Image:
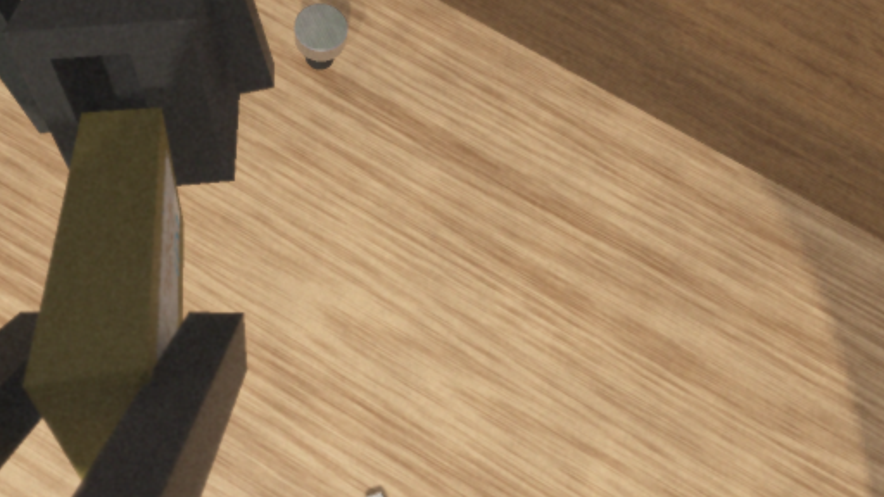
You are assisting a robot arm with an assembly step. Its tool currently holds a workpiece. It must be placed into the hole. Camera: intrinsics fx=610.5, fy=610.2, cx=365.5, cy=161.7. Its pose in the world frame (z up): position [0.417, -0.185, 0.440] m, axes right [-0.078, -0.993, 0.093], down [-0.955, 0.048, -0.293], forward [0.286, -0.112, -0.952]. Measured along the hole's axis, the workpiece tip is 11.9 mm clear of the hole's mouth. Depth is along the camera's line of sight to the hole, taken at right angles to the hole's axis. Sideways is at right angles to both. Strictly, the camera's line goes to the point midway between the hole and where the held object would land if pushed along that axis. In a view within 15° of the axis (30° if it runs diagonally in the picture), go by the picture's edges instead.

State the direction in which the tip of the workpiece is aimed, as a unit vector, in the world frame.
[0.85, 0.09, -0.51]
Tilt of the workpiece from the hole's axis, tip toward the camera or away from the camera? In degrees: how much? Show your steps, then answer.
If it were straight, the workpiece would be seen about 45° from end-on
It's seen about 42° from end-on
Its tail end leans 45 - 42 = 3° toward the camera, so its tip points away from the camera
Final answer: 3° away
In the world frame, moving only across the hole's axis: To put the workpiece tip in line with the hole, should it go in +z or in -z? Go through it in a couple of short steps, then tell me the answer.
Move right ≈ -7.1 mm, along [-0.19, -0.93, -0.33]
Move away from the camera ≈ -1.4 mm, along [-0.46, 0.38, -0.80]
z: -7.1 × -0.33 + -1.4 × -0.8 = 3.5 mm
Final answer: +z
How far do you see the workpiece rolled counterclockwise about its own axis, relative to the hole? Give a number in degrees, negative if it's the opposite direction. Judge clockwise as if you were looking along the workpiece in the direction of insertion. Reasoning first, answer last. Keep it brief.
Across its tip, its midline runs from x=107, y=172 to x=168, y=167
Matched to the hole, that would run from x=107, y=174 to x=167, y=165
So it's rolled about 5° clockwise
Final answer: -5
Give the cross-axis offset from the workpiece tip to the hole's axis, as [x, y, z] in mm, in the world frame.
[2.0, 6.0, 3.4]
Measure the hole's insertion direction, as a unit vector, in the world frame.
[0.87, 0.00, -0.50]
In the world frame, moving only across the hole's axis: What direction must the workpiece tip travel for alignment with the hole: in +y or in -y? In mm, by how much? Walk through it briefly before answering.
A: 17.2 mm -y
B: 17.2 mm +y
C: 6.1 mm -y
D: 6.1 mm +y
Move right ≈ -7.1 mm, along [-0.19, -0.93, -0.33]
Move away from the camera ≈ -1.4 mm, along [-0.46, 0.38, -0.80]
y: -7.1 × -0.93 + -1.4 × 0.38 = 6.1 mm
Final answer: D
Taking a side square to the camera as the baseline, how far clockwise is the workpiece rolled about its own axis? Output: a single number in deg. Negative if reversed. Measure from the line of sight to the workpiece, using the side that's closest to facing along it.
-14
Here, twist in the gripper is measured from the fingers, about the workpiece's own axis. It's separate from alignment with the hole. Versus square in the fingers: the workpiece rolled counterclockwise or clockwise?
clockwise
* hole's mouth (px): x=115, y=122
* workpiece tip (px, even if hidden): x=138, y=169
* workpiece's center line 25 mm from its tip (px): x=129, y=258
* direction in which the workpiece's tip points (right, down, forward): [-0.21, -0.66, 0.72]
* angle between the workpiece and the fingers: 31°
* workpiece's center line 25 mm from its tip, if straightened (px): x=117, y=261
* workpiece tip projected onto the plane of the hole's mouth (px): x=146, y=134
